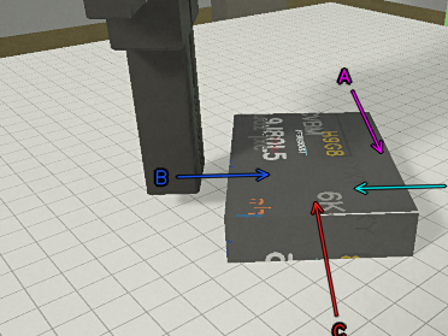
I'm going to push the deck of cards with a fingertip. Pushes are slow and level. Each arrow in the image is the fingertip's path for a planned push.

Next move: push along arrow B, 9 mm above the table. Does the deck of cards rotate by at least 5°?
No.

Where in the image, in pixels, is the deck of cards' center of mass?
(310, 174)

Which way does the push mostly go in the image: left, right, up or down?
right

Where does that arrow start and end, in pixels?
From (177, 176) to (267, 174)
